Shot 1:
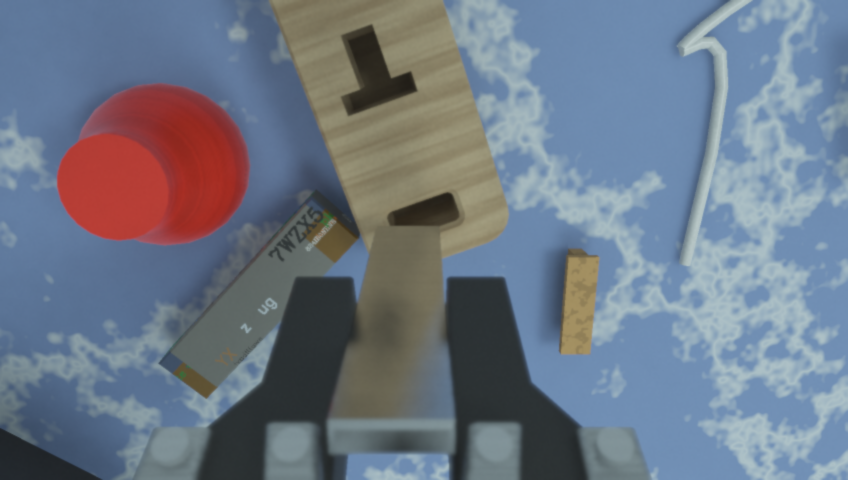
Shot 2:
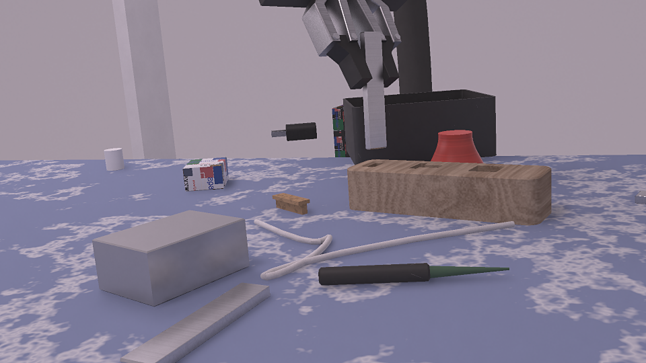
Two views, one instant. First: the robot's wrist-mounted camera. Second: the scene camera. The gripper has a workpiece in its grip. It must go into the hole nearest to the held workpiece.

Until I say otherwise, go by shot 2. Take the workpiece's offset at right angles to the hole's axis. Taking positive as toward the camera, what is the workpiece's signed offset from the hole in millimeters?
-4.4 mm
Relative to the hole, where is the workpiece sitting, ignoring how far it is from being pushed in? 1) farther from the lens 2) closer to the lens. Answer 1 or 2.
1
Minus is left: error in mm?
1.9 mm
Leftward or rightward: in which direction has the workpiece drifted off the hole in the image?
Rightward
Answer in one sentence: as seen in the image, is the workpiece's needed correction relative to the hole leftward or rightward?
Its needed correction is leftward.
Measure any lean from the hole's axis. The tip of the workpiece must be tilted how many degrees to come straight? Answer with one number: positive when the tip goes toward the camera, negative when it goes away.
-4.3°
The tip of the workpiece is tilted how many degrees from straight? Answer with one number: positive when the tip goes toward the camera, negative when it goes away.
+4.3°
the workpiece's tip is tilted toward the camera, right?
yes
